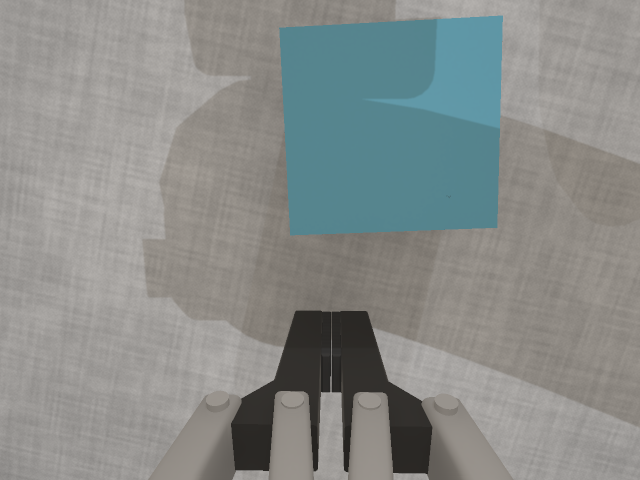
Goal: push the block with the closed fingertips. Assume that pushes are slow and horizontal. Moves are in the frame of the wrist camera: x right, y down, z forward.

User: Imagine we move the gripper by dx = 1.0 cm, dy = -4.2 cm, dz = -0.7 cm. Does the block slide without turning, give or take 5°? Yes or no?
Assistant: Yes
